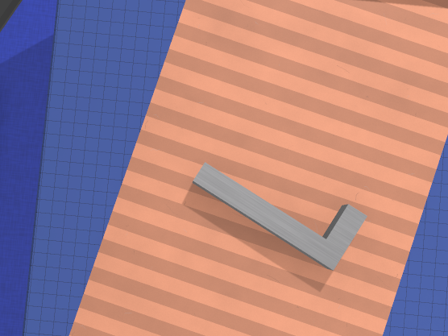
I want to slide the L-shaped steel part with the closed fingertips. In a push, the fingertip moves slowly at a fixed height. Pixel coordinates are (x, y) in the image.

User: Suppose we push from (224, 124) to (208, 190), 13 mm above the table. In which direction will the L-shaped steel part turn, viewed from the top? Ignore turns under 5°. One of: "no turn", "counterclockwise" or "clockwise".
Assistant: counterclockwise
